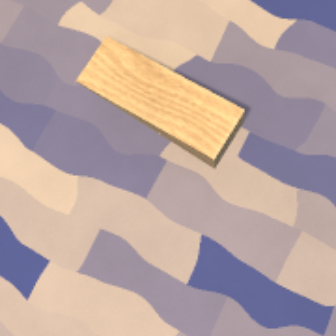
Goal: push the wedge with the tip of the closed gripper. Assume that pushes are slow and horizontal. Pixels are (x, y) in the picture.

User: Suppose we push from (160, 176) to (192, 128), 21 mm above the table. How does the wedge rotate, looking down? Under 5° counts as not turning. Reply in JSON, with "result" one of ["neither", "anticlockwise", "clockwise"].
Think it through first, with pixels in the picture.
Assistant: In the picture, it goes mostly up.
The center of mass is at (178, 109).
The push's line passes right of the center of mass.
Pushing up, right of the center of mass, turns it counterclockwise.
Answer: {"result": "anticlockwise"}
